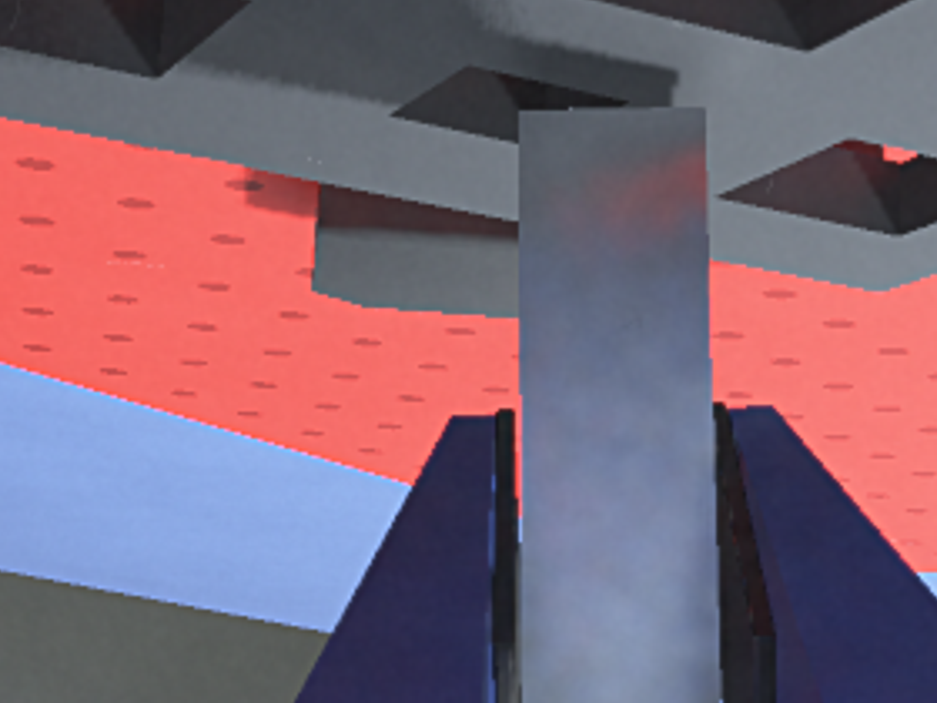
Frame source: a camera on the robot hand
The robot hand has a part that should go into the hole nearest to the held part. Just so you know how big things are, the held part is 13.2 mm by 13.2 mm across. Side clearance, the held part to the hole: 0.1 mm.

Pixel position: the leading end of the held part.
(609, 143)

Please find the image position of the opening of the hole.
(506, 109)

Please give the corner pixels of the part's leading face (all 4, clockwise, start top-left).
(518, 110), (705, 106), (695, 175), (521, 178)

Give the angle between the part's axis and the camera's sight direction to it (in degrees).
68.1°

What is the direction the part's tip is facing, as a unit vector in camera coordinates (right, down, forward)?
[0.01, -0.97, 0.26]

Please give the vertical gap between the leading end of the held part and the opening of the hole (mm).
3.2 mm

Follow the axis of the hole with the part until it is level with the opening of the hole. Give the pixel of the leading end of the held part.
(611, 103)

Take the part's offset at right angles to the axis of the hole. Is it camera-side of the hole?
Yes.

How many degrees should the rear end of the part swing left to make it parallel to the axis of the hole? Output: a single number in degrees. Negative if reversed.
3.2

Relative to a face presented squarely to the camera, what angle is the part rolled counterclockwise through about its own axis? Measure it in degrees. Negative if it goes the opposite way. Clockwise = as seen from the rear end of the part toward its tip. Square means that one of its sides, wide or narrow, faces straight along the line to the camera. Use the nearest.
-1.2

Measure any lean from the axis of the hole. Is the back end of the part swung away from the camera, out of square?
No

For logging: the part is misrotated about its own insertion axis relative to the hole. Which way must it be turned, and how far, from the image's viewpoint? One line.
clockwise 29.8 degrees
